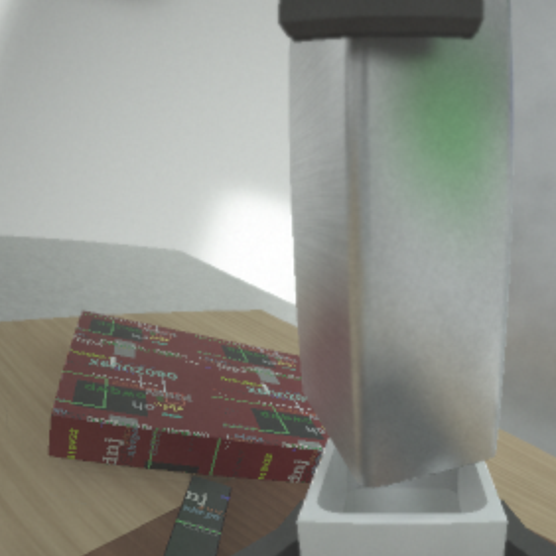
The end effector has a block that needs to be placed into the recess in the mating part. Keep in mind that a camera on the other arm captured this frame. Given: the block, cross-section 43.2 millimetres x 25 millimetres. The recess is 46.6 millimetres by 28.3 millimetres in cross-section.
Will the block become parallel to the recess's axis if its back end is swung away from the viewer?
yes
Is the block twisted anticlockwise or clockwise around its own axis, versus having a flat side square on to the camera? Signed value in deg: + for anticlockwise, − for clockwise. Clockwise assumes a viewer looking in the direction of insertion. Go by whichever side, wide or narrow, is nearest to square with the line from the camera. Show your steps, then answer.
Across its tip, its midline runs from (327, 431) to (440, 409)
Square to the camera, that would run from (326, 421) to (446, 418)
So it's rolled about 21° anticlockwise
So: 21
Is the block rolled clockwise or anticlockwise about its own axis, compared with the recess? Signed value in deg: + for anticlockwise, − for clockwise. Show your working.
Across its tip, its midline runs from (327, 431) to (440, 409)
Matched to the recess, that would run from (326, 420) to (447, 419)
So it's rolled about 23° anticlockwise
So: 23
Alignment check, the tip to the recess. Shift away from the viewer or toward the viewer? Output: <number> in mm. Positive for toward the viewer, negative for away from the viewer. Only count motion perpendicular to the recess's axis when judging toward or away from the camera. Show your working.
Tip at (386, 420), recess at (402, 454)
Gap along the axis ≈ 7.3 mm
Pushed straight in, it lands at (386, 454)
Its miss has a component of 0.1 px toward the viewer
Scale that way ≈ 2.0 px/mm
Offset = 0.1 / 2.0 = 0.0 mm
So: 0.0
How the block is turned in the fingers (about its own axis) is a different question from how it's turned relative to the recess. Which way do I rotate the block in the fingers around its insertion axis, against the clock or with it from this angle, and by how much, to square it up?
With the clock, 23°
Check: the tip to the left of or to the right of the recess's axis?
left
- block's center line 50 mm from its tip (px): (382, 152)
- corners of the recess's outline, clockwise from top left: (345, 416), (459, 416), (491, 512), (312, 512)
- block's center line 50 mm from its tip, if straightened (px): (385, 157)
